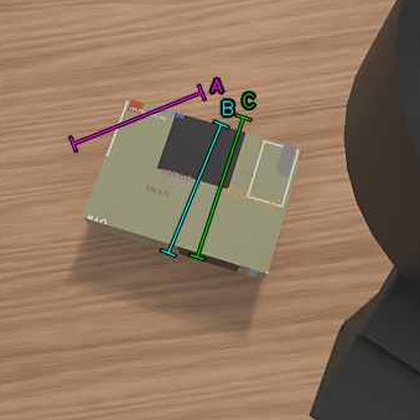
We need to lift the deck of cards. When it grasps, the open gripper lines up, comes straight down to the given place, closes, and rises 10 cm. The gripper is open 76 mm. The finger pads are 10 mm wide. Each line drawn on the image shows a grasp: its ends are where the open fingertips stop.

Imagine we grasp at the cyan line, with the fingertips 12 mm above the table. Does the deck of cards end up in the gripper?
Yes
